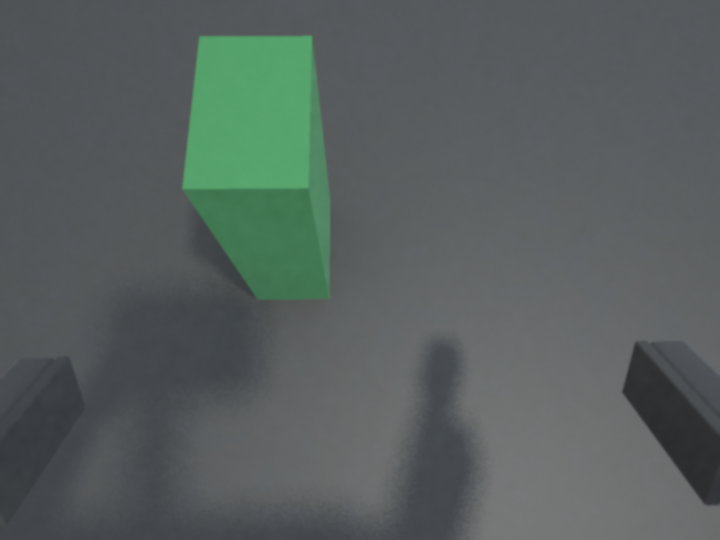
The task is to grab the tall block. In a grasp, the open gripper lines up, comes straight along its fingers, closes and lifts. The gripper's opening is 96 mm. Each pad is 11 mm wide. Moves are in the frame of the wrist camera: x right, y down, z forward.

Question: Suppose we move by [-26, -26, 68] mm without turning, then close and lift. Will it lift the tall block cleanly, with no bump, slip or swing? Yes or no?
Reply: Yes

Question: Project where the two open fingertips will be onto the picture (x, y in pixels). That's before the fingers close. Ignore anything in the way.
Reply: [115, 248] and [428, 241]
